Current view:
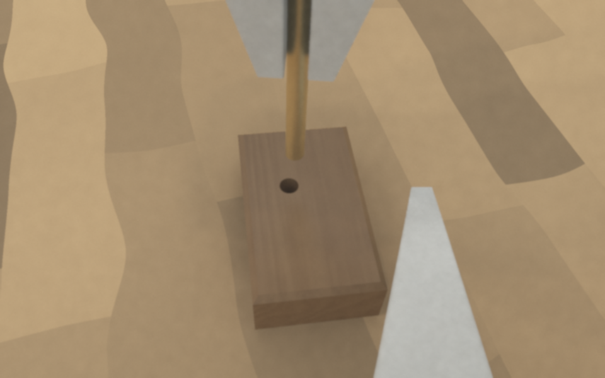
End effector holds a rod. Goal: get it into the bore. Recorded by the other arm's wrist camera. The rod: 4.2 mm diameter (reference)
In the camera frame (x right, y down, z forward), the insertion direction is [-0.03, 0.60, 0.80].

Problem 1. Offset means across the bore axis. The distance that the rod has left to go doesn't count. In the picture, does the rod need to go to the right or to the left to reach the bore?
It needs to go to the left.

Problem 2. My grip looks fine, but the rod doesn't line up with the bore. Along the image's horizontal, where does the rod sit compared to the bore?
To the right of it.

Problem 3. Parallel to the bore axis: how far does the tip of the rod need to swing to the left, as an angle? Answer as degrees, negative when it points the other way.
0

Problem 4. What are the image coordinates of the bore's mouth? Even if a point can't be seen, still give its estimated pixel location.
[289, 185]

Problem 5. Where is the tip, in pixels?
[294, 153]

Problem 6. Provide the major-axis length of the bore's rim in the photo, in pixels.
19

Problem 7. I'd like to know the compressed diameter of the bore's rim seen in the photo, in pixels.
15

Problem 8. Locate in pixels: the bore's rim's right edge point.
[298, 186]

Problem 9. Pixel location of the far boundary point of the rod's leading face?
[294, 146]

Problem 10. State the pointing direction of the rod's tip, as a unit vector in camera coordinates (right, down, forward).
[-0.03, 0.61, 0.79]

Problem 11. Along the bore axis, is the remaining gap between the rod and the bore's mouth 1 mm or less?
No

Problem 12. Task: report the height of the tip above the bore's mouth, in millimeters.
11.9

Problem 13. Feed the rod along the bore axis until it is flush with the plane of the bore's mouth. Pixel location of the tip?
[293, 186]

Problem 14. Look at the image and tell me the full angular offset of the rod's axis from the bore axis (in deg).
0
